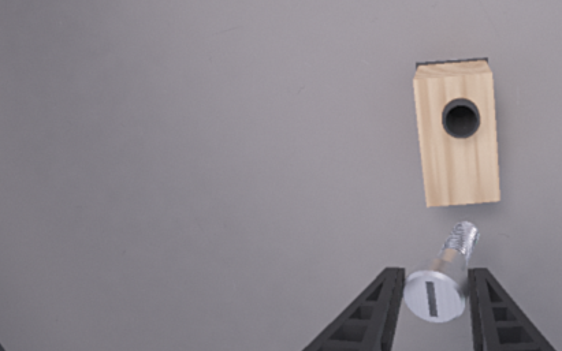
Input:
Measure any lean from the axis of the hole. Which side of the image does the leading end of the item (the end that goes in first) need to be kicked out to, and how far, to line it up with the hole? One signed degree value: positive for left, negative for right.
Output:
15°
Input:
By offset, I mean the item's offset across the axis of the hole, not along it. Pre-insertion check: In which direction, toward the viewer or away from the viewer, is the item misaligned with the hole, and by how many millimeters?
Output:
Away from the viewer, 42.1 mm
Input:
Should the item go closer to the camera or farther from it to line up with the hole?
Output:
Closer
